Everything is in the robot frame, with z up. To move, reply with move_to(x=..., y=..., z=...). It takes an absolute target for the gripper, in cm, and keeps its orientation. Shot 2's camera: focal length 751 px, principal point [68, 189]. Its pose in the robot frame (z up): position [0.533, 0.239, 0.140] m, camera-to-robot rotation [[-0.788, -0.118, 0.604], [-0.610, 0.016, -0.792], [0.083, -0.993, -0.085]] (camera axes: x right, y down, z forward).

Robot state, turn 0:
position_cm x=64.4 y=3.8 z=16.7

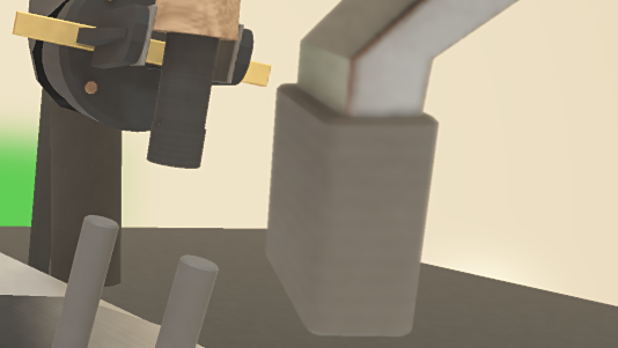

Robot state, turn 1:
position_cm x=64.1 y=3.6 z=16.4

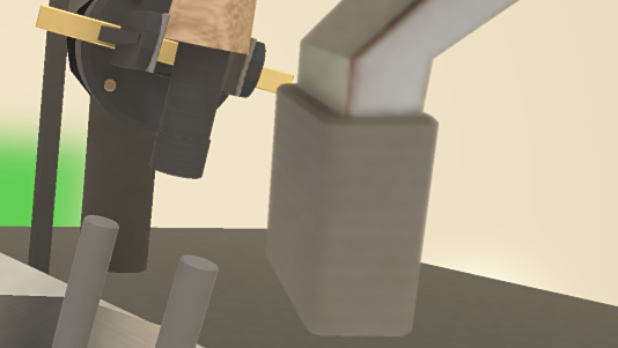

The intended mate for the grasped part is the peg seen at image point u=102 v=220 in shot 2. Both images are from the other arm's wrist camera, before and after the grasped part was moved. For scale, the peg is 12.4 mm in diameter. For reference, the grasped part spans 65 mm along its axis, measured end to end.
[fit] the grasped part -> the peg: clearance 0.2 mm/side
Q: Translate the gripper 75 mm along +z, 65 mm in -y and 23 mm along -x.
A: move_to(x=61.8, y=-2.9, z=23.9)

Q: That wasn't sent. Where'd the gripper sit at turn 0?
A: x=64.4 y=3.8 z=16.7

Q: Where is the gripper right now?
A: x=64.1 y=3.6 z=16.4
